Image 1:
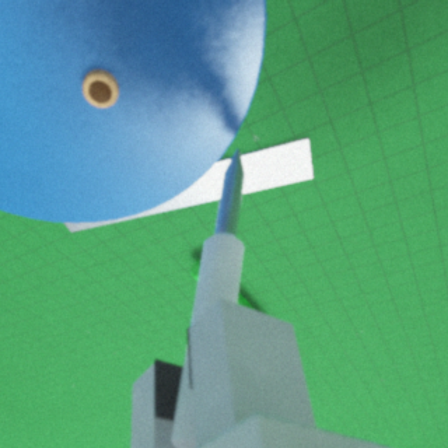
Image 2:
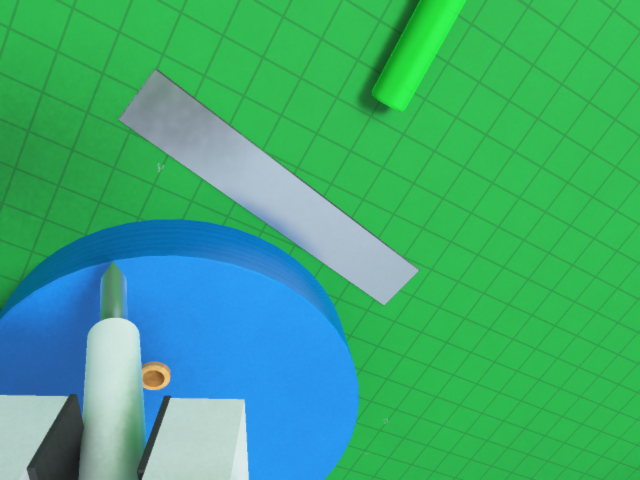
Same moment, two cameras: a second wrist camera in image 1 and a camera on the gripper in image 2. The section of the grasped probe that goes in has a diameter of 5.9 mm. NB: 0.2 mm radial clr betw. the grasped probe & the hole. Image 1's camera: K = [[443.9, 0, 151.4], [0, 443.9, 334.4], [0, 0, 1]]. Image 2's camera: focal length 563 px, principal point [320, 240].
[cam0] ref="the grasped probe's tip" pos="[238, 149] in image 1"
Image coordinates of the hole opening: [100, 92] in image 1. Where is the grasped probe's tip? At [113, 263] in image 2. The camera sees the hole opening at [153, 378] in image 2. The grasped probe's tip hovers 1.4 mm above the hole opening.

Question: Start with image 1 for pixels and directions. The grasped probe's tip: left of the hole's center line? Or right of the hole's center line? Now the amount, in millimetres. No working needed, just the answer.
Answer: Right, 39.2 mm
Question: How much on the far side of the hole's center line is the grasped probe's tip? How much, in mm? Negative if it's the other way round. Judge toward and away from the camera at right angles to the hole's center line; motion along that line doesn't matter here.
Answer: 12.0
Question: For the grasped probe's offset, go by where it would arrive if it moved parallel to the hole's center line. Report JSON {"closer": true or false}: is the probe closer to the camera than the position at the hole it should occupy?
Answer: {"closer": false}
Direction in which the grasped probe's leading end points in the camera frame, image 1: [0.18, -0.92, 0.34]
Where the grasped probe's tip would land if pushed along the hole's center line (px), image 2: [114, 260]
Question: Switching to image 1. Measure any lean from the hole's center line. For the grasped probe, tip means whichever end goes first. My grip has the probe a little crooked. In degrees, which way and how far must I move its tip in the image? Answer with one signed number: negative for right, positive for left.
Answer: 5°
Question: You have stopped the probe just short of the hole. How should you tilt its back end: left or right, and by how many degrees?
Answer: Right, 5°
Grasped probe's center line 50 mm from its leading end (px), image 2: [113, 395]
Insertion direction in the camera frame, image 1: [0.09, -0.88, 0.47]
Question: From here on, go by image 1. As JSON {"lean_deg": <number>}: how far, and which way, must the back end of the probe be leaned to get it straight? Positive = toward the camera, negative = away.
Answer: {"lean_deg": 8}
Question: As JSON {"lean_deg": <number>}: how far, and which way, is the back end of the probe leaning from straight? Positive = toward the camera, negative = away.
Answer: {"lean_deg": -8}
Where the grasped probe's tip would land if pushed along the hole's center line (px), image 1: [238, 146]
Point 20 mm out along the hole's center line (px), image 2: [145, 429]
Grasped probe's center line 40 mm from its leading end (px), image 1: [220, 272]
